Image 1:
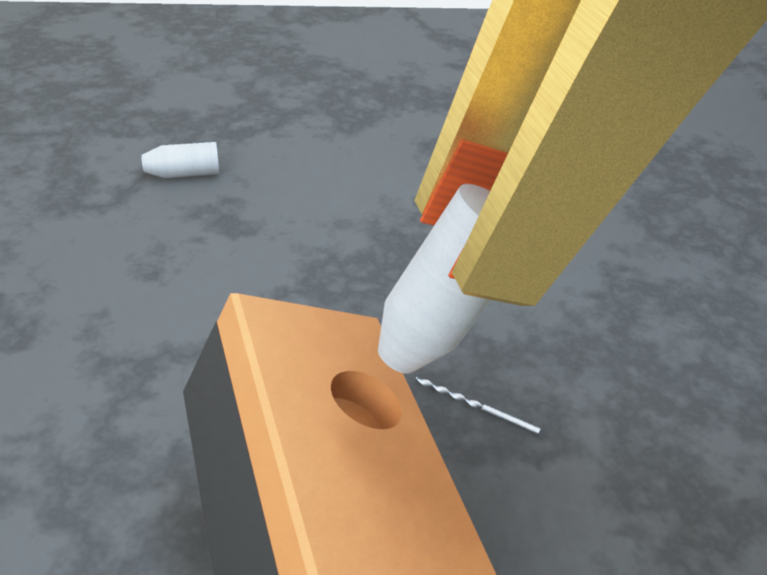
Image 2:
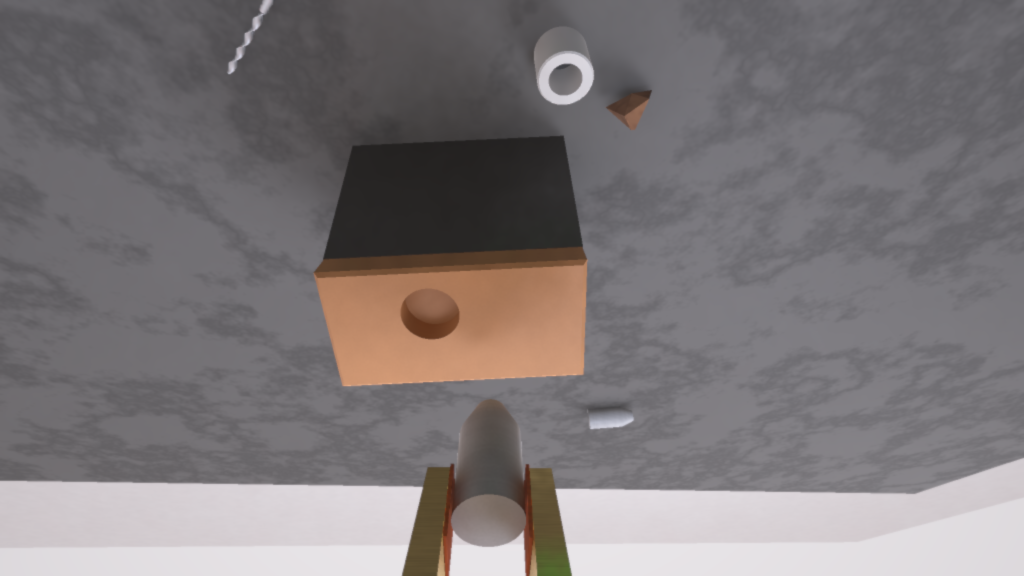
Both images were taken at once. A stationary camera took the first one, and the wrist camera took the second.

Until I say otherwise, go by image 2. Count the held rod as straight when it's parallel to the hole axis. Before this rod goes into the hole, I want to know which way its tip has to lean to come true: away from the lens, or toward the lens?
Toward the lens
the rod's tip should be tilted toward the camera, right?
yes
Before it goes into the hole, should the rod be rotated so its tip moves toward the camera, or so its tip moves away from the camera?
It should be rotated so its tip moves toward the camera.
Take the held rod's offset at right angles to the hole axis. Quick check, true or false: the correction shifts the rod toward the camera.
True
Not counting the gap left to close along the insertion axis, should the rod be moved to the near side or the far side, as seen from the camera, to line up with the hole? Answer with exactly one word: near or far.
near
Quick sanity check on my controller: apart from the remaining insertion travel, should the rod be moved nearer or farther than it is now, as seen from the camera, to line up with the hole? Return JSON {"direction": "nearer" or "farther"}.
{"direction": "nearer"}
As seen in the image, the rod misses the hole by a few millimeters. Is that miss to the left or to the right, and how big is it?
To the right, 26 mm
